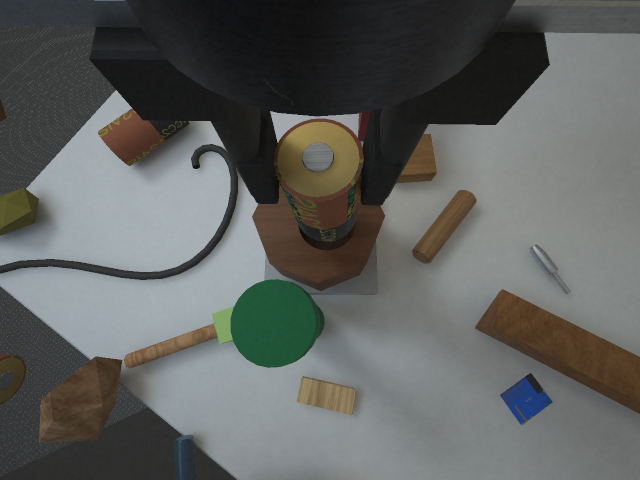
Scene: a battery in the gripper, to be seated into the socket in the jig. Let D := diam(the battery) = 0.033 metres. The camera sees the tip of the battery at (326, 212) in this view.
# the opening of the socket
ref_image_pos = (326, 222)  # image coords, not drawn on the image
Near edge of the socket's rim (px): (328, 250)
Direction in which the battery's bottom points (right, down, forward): [0.07, 0.24, 0.97]
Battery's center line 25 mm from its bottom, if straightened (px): (325, 195)
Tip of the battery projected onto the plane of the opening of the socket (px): (326, 222)

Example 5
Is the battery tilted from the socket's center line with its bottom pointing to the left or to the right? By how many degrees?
Right, 2°

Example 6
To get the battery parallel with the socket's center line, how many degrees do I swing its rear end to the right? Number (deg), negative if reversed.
2
